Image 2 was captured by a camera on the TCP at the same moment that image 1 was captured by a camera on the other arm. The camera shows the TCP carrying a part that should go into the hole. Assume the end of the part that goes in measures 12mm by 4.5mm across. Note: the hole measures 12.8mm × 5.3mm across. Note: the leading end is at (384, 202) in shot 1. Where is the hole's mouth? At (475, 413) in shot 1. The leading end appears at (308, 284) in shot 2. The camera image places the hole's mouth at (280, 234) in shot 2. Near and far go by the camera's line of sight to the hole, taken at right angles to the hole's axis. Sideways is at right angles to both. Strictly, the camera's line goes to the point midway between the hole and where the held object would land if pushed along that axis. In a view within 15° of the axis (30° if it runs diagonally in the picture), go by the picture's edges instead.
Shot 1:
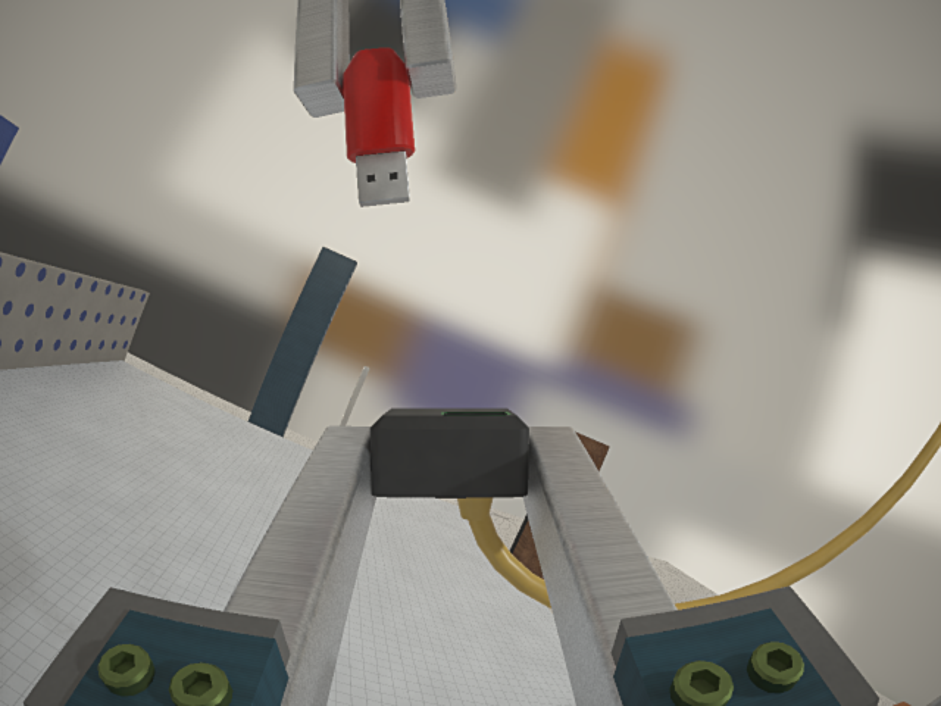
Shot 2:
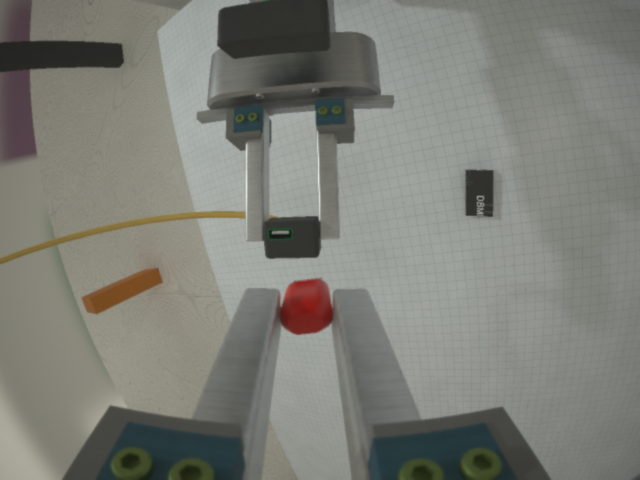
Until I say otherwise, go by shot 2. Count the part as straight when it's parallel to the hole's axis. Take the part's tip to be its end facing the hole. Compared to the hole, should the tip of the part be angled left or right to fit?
Right.
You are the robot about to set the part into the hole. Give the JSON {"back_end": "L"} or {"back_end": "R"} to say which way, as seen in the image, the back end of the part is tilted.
{"back_end": "R"}
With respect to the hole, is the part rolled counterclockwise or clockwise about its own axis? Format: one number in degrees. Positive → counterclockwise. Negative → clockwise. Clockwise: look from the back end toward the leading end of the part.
4
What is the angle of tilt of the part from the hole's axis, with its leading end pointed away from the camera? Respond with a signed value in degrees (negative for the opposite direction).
8
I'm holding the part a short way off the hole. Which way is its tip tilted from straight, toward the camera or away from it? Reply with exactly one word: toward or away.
away
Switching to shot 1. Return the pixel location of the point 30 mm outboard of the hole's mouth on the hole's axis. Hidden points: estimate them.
(475, 268)
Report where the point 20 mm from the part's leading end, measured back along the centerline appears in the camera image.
(379, 126)
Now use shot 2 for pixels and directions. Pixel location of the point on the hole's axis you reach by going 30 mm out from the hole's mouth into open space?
(267, 249)
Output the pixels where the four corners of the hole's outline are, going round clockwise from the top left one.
(268, 230), (291, 229), (291, 238), (269, 239)
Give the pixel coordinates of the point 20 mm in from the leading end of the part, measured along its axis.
(307, 300)
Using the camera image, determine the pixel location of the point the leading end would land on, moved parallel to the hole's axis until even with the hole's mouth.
(318, 251)
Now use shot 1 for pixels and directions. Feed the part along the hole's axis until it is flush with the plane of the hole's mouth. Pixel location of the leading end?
(380, 408)
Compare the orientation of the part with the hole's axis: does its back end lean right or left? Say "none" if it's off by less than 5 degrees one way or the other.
left
